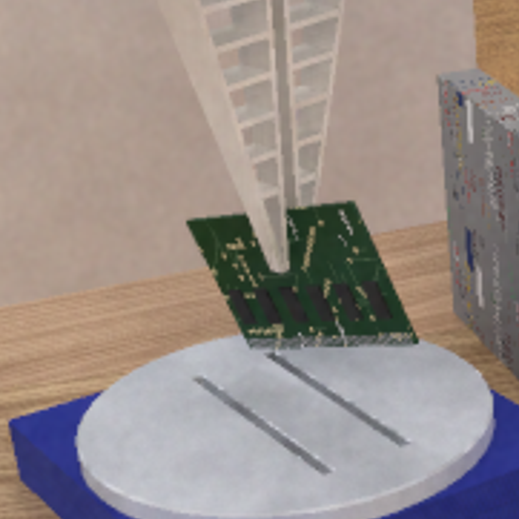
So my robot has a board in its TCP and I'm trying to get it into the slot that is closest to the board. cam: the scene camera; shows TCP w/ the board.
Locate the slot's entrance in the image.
[334, 396]
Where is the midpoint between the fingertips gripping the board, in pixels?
[289, 265]
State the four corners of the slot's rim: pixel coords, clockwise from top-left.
[266, 354], [275, 351], [410, 441], [401, 445]
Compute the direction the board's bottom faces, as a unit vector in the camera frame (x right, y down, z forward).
[0.36, 0.82, 0.44]
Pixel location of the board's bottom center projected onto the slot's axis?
[329, 345]
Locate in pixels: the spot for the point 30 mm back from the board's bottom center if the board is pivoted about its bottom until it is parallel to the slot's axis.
[321, 260]
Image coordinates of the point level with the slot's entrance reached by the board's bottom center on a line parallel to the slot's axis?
[336, 396]
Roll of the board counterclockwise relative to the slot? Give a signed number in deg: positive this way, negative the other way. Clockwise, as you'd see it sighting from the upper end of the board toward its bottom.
14
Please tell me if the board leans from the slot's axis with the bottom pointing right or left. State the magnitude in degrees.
Right, 19°
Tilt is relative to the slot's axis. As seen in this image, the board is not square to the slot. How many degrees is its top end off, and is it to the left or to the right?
19 degrees, to the left
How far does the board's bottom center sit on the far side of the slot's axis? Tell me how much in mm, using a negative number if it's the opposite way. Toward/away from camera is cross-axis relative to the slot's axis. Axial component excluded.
-0.5
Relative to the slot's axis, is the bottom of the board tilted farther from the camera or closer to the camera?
Closer
